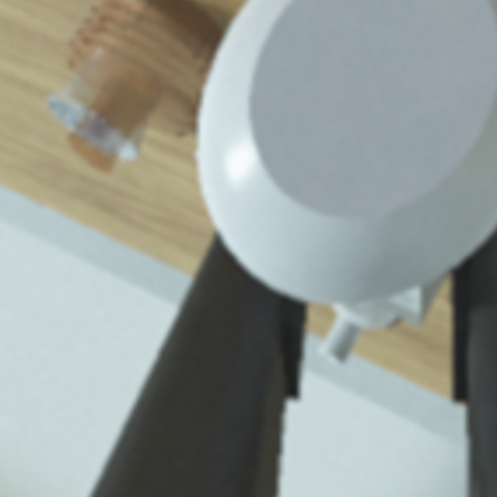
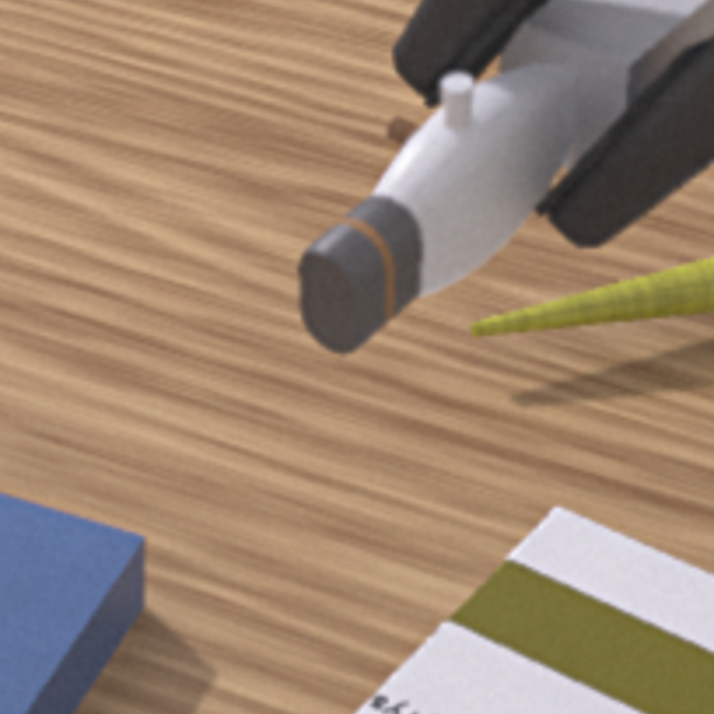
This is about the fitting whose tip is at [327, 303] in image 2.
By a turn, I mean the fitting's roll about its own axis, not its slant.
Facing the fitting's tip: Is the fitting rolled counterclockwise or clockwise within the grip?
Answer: counterclockwise

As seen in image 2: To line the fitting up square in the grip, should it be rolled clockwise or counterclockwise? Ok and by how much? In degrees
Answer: clockwise, 28 degrees

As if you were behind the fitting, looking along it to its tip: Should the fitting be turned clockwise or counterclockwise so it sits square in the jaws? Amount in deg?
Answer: counterclockwise, 28 degrees
